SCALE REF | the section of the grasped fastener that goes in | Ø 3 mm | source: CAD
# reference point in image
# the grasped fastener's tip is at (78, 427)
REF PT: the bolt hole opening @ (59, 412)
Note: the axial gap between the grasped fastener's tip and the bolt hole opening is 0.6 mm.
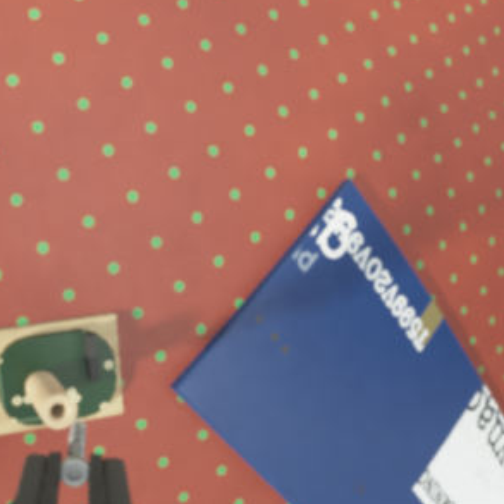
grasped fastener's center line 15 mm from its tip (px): (76, 452)
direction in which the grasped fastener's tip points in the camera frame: [0.01, 0.00, 1.00]
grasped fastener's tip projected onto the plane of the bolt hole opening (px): (77, 425)
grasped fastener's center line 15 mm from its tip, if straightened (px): (101, 457)

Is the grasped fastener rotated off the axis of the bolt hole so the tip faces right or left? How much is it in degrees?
17 degrees right

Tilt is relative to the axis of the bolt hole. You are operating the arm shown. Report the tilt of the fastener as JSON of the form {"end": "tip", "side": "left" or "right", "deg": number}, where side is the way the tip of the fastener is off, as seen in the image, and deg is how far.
{"end": "tip", "side": "right", "deg": 17}

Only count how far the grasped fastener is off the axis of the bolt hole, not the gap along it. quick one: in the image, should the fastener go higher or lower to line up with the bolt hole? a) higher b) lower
a

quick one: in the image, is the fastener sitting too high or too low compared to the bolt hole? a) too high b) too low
b

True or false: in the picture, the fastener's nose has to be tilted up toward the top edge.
True
